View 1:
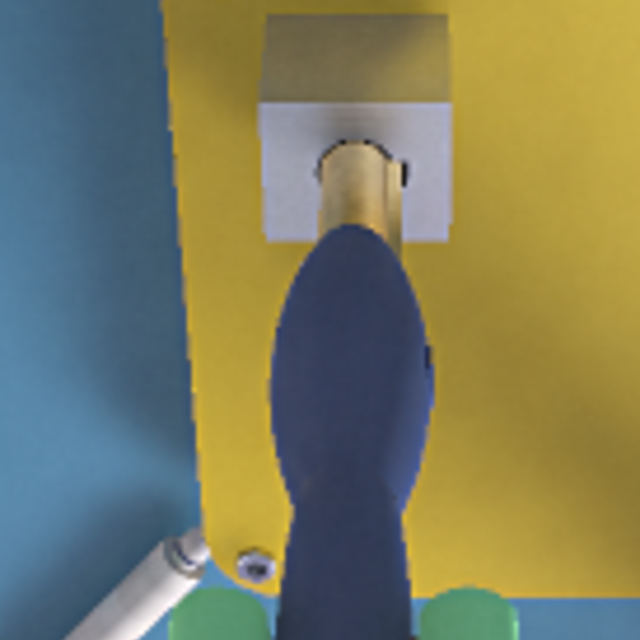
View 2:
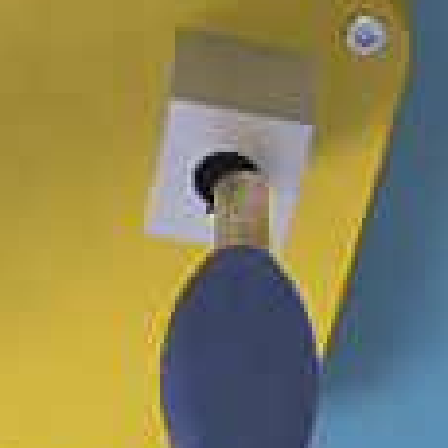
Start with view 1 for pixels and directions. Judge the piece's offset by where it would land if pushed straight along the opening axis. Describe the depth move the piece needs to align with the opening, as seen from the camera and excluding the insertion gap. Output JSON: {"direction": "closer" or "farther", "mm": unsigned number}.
{"direction": "farther", "mm": 1.7}
